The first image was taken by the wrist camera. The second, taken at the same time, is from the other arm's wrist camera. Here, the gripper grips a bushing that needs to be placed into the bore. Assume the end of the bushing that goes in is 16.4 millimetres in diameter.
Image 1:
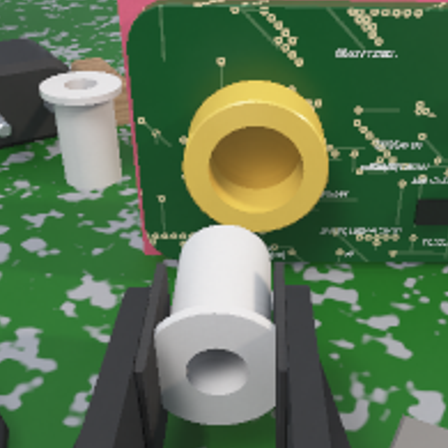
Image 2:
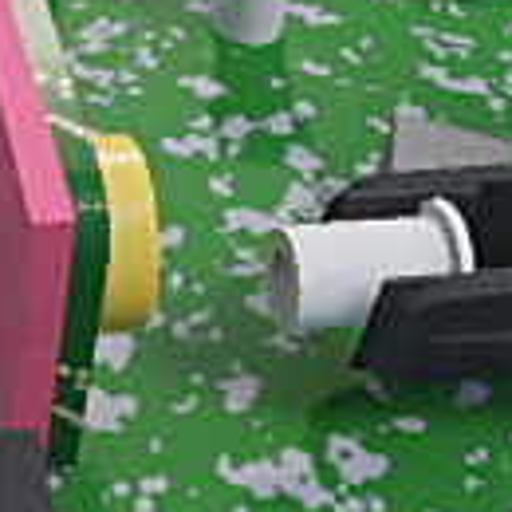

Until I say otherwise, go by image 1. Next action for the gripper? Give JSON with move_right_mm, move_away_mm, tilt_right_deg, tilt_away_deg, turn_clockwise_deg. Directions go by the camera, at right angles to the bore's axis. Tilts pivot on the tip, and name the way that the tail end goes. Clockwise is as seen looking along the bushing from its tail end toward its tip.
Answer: {"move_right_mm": 5.0, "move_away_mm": -7.1, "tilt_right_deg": 0, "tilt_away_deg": 0, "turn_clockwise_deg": 0}
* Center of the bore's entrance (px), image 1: (256, 170)
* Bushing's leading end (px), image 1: (225, 263)
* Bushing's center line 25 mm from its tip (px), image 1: (218, 356)
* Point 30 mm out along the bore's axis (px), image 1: (254, 250)
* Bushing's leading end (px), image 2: (281, 279)
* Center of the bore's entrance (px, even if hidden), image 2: (132, 233)
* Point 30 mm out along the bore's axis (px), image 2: (316, 221)
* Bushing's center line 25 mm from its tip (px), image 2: (422, 268)
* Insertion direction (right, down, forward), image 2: [-0.99, 0.09, -0.10]
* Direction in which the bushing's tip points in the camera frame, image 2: [-0.99, 0.09, -0.11]
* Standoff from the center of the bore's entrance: 2.4 cm
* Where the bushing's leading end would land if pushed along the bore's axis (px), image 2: (134, 290)
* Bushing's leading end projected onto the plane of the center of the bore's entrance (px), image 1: (230, 200)

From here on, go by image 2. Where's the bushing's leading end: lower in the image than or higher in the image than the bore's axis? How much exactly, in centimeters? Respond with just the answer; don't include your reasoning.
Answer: Lower, 0.9 cm

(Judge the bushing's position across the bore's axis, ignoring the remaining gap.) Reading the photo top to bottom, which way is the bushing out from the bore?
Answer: Toward the bottom
